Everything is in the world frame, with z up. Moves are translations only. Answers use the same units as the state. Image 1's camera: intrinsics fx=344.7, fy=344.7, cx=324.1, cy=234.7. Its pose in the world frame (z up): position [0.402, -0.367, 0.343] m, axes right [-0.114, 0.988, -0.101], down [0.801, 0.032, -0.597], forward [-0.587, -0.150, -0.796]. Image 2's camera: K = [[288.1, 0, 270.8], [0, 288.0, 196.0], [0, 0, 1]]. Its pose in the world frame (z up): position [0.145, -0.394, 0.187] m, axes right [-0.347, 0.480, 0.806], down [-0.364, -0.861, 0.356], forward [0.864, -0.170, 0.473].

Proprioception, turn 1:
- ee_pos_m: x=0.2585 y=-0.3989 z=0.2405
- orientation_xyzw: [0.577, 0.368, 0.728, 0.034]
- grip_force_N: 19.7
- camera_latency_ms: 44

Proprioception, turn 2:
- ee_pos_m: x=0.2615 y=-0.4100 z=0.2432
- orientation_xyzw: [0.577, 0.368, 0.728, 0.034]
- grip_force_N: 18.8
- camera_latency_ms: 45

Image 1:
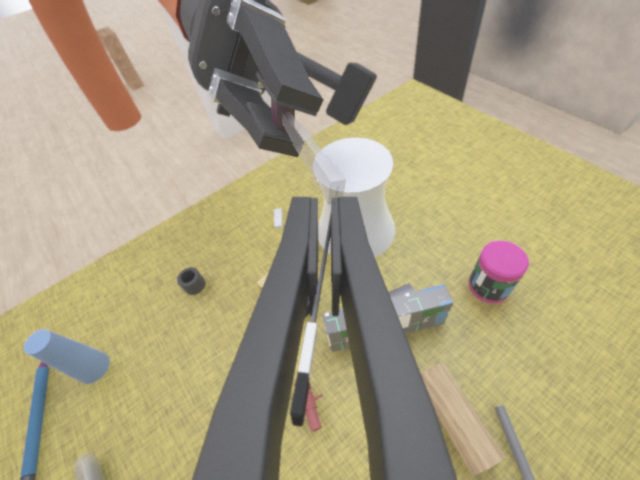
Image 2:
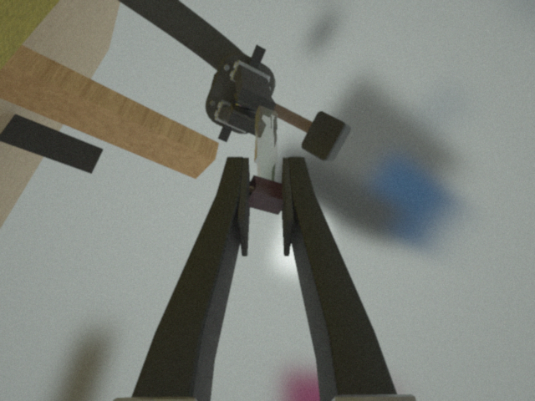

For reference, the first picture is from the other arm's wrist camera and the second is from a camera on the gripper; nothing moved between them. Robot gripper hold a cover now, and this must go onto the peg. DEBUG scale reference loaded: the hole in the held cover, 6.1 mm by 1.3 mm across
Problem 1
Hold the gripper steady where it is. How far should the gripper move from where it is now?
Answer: x=0.0000 y=0.0000 z=0.0000
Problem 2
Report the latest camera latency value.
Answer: 45 ms
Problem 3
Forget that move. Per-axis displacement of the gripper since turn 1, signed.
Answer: x=0.0030 y=-0.0111 z=0.0027
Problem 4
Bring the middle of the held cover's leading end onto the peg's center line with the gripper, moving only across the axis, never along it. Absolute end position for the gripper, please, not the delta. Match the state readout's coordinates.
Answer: x=0.2628 y=-0.4120 z=0.2352
